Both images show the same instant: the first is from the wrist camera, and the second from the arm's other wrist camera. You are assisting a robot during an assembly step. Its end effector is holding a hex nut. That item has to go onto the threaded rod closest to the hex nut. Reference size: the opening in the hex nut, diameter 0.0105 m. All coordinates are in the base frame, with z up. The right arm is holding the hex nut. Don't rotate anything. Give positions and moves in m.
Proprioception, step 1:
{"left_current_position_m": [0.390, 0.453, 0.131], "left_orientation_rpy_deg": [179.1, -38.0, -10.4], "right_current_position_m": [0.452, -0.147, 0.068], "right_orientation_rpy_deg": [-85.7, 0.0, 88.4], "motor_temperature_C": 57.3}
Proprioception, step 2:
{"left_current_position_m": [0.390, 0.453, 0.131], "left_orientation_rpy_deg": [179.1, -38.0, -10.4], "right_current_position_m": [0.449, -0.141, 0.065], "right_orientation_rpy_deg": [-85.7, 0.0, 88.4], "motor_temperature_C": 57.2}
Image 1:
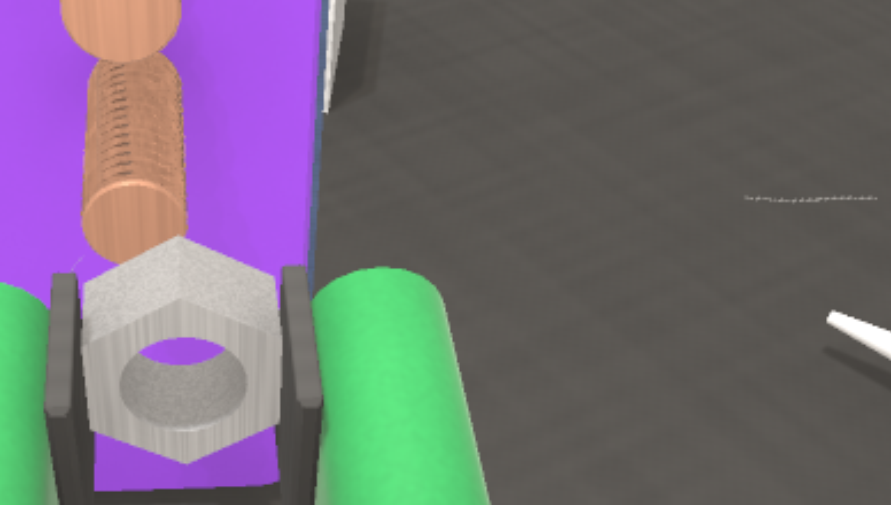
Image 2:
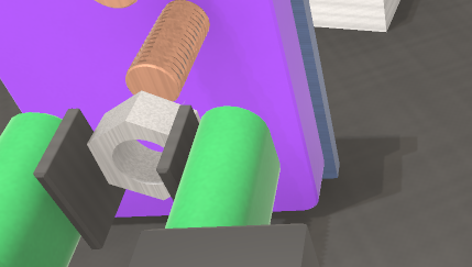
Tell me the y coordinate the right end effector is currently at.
-0.141

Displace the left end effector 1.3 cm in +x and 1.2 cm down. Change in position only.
[0.013, 0.000, -0.012]
